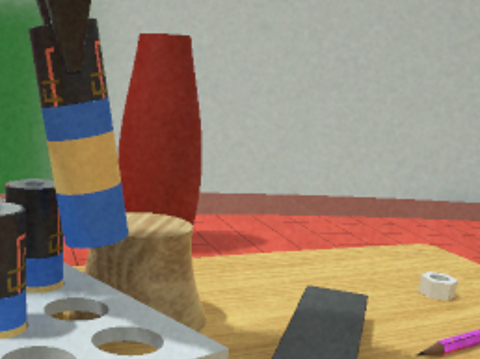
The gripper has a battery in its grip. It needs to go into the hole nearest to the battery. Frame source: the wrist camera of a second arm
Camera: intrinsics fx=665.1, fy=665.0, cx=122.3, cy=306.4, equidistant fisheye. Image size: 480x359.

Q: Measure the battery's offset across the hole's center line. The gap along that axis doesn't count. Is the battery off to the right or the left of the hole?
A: It's off to the right.
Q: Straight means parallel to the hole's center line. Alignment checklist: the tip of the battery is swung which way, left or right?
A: right
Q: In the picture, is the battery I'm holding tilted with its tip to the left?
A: No
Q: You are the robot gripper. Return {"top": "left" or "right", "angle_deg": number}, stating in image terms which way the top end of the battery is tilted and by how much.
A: {"top": "left", "angle_deg": 10.0}
